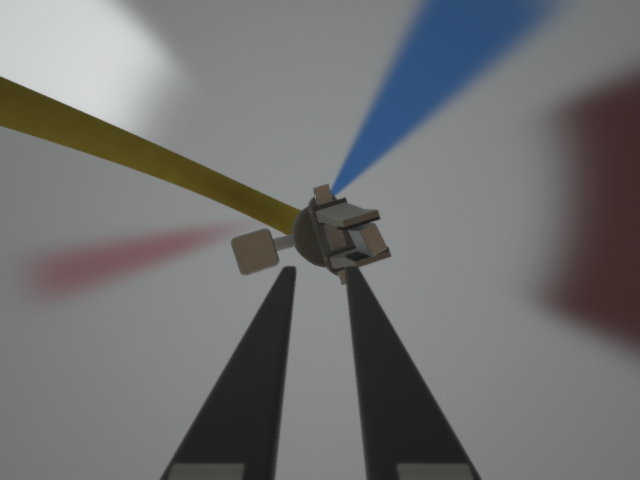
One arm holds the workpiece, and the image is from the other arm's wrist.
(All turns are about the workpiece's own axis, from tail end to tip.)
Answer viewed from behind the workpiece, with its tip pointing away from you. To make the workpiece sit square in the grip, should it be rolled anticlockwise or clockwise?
anticlockwise
